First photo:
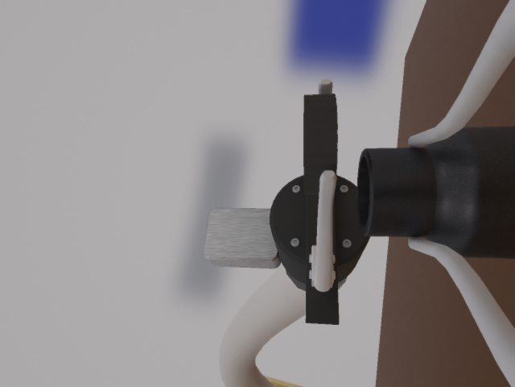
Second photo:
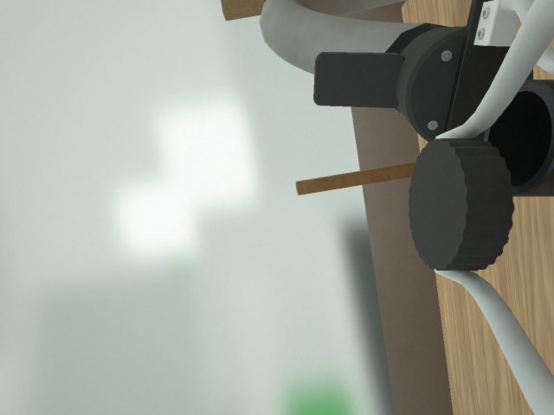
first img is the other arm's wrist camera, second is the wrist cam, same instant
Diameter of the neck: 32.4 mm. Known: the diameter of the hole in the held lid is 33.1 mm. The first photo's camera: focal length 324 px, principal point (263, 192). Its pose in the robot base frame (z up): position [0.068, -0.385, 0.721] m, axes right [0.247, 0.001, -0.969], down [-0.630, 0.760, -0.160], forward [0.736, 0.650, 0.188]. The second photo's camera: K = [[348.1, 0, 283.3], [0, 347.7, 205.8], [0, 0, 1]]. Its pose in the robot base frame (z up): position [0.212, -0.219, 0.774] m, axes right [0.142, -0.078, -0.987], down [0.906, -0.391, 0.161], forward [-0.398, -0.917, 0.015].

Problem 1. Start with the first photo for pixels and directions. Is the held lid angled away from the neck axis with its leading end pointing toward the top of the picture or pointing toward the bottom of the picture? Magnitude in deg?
0.0°

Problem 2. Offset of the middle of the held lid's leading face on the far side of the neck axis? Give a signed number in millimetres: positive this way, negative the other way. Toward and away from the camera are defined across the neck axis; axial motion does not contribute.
5.8

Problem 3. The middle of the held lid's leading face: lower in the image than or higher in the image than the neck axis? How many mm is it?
higher, 18.0 mm

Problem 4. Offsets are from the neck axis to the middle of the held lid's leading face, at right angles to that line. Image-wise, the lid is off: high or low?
High

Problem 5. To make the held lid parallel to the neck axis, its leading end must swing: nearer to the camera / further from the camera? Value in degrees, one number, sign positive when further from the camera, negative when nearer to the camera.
0.0
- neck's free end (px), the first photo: (363, 192)
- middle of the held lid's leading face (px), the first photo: (333, 145)
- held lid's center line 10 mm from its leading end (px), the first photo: (307, 145)
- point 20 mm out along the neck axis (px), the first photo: (308, 192)
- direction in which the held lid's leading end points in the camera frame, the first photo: [0.99, 0.00, -0.14]
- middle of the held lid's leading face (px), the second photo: (470, 204)
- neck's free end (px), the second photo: (515, 139)
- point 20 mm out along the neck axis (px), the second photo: (445, 139)
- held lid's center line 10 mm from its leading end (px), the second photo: (436, 204)
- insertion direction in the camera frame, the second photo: [1.00, 0.00, 0.01]
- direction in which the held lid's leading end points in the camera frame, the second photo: [1.00, 0.00, 0.01]
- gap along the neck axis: 10.4 mm
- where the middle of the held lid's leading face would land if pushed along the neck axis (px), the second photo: (505, 204)
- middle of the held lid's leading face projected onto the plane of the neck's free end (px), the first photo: (361, 144)

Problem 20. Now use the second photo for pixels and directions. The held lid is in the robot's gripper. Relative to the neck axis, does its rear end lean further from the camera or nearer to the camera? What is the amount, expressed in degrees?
0.0°
